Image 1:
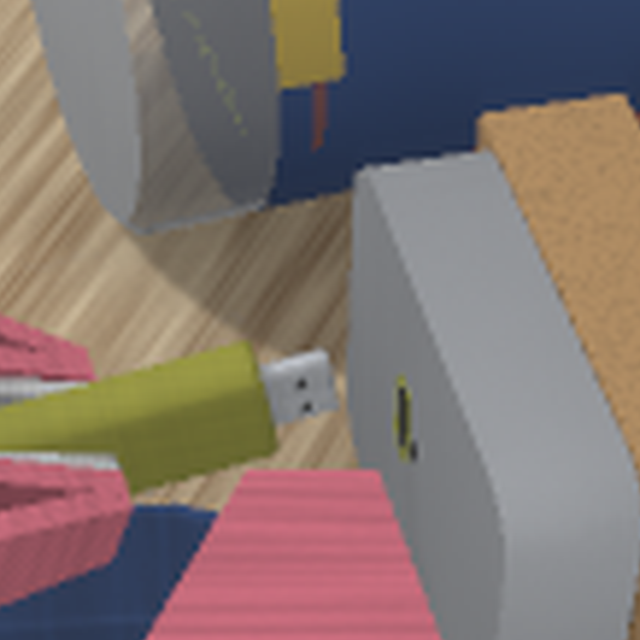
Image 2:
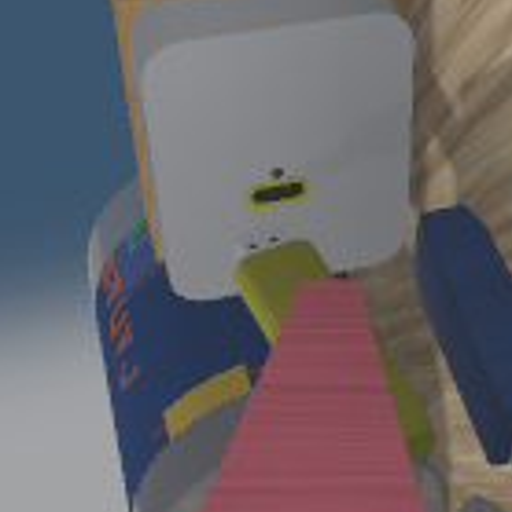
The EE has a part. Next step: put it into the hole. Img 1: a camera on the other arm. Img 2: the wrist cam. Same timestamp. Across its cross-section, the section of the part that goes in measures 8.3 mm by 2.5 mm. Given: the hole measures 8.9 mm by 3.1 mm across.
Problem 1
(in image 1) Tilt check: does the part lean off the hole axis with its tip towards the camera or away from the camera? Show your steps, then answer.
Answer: If it were straight, the part would be seen about 79° from end-on
It's seen about 87° from end-on
Its rear end leans 87 - 79 = 8° away from the camera, so its tip points towards the camera
=> Towards

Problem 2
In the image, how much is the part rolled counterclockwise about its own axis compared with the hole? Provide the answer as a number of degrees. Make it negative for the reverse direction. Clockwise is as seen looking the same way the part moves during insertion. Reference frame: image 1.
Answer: -1

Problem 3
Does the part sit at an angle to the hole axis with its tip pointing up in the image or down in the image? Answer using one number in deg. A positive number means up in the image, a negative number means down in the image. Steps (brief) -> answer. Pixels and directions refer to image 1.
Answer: Tip at x=332, y=378
20 mm back along its center line: x=139, y=431
If it were straight, that would be at x=136, y=411
The difference has a component of 19.9 px down in the image
At about 10.08 px/mm, that's 19.9 / 10.08 = 2.0 mm
Its rear end leans asin(2.0 / 20) = 6° that way, so its tip points up in the image
=> 6

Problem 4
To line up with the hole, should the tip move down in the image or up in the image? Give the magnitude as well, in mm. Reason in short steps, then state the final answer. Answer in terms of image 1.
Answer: Tip at x=332, y=378, hole at x=403, y=419
Gap along the axis ≈ 7.0 mm
Pushed straight in, it lands at x=399, y=366
Its miss has a component of 52.8 px up in the image
Scale that way ≈ 9.81 px/mm
Offset = 52.8 / 9.81 = 5.4 mm
=> 5.4 mm down
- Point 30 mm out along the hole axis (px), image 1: x=112, y=471
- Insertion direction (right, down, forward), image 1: [0.95, -0.17, 0.26]
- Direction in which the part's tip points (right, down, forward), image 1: [0.96, -0.27, 0.12]
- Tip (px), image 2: x=255, y=236
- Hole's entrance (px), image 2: x=278, y=193
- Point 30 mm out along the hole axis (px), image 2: x=327, y=315
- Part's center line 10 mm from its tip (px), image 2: x=280, y=274
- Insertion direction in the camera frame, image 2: [-0.33, -0.59, 0.74]
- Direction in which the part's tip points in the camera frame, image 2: [-0.49, -0.56, 0.67]
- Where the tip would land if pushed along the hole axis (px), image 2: x=246, y=209

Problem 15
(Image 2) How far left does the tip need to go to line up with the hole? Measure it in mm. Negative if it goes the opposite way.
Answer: -5.9
